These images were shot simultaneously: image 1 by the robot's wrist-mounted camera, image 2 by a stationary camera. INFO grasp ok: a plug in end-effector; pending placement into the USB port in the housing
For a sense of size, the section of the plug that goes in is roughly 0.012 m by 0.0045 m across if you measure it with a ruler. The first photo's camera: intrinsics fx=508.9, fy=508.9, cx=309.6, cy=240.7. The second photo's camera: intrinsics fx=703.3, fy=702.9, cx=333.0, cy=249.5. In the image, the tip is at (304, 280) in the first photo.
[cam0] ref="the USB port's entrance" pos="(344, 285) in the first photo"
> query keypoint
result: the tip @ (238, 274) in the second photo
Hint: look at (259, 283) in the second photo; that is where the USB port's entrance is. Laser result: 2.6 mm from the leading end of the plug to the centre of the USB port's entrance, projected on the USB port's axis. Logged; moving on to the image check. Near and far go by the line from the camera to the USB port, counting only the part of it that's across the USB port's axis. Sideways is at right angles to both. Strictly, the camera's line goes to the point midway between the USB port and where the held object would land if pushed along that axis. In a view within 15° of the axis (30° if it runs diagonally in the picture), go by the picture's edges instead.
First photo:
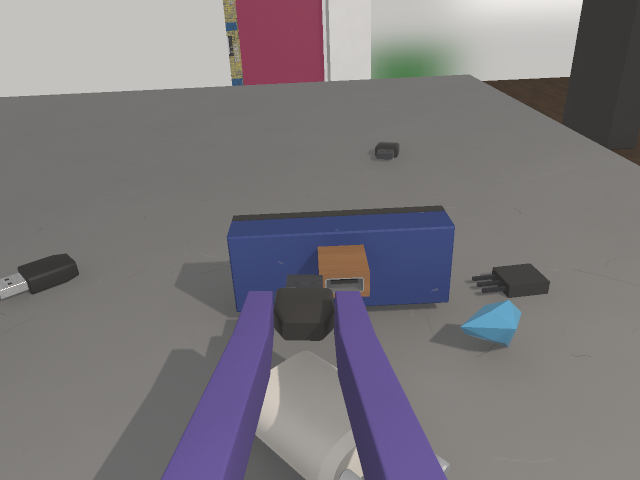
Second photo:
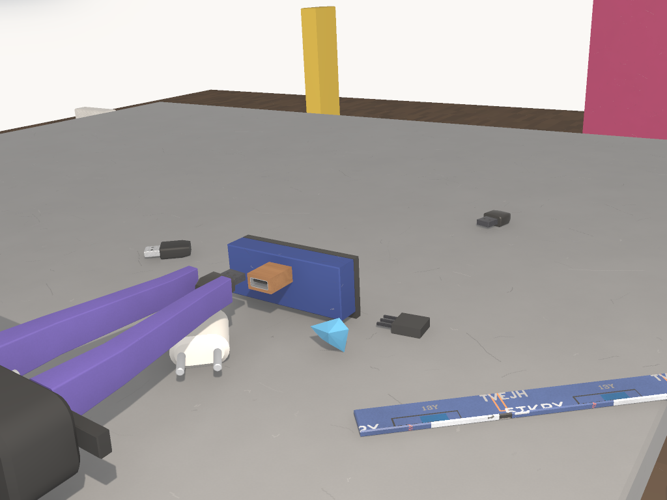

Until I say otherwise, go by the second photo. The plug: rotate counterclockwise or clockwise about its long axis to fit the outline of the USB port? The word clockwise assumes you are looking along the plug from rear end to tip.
counterclockwise

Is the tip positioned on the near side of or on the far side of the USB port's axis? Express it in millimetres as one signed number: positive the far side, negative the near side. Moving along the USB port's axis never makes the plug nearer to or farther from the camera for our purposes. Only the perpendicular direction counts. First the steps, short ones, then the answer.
The second photo: tip at (238, 274), USB port at (259, 283)
The first photo: tip at (304, 280), USB port at (344, 285)
Let g be the gap along the axis, d the offset away from the second photo's camera, and s the offset downward in the second photo
s ≈ -10.8 mm
In the second photo it looks 8.1 mm out along the axis: 0.72 g + 0.69 d + 0.01 s = 8.1
In the first photo it looks -13.0 mm across the axis (right is positive): -0.9 d + 0.44 s = -13.0
Solving: g = 2.6 mm, d = 9.2 mm
Final answer: +9.2

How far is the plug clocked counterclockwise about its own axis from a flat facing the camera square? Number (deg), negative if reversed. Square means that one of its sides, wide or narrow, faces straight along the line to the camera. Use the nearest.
-33

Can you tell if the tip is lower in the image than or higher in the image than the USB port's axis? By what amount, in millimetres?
10.8 mm higher
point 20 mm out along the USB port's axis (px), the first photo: (349, 318)
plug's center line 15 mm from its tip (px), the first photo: (304, 304)
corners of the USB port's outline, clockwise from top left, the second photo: (250, 277), (267, 281), (267, 289), (251, 285)
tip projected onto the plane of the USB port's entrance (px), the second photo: (240, 272)
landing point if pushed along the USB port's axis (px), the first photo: (304, 276)

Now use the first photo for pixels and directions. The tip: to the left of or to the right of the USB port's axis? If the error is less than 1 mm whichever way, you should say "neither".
left
